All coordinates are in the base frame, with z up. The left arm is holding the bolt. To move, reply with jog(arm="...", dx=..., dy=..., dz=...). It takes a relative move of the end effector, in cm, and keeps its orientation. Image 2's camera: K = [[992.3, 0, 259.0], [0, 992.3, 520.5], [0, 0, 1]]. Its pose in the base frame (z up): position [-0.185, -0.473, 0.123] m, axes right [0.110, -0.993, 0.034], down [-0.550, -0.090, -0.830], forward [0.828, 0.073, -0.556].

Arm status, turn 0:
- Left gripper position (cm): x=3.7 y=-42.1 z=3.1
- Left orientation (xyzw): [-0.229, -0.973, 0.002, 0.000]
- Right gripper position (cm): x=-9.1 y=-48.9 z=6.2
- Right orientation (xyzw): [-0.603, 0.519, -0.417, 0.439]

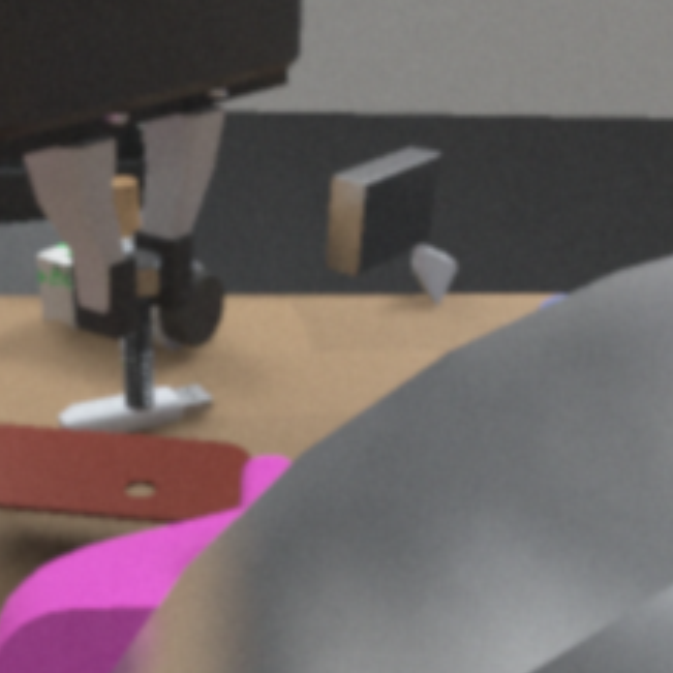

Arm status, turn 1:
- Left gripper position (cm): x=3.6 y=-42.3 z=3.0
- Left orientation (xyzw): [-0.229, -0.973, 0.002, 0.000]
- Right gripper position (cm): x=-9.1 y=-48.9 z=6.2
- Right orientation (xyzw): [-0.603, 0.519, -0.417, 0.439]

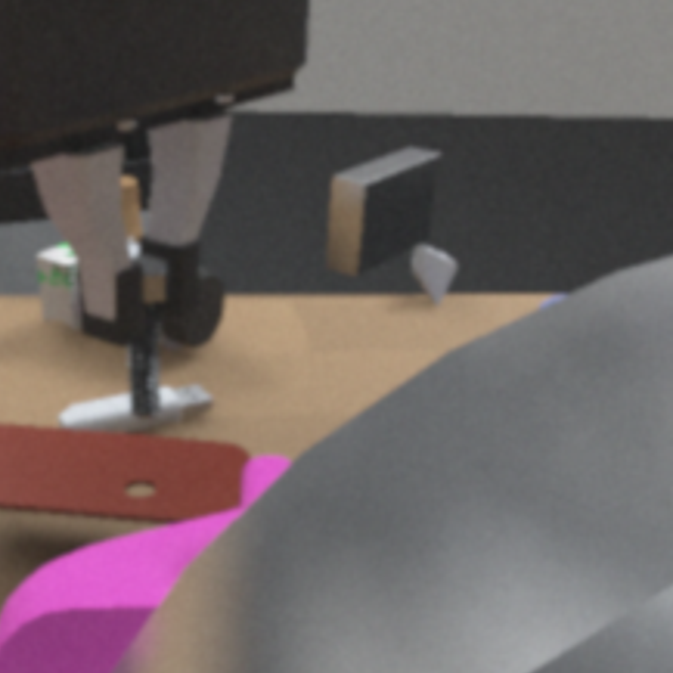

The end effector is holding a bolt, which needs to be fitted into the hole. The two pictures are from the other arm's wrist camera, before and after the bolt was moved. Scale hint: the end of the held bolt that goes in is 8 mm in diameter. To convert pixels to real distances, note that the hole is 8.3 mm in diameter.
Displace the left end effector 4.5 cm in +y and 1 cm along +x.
jog(arm="left", dx=1.0, dy=4.5, dz=0.0)
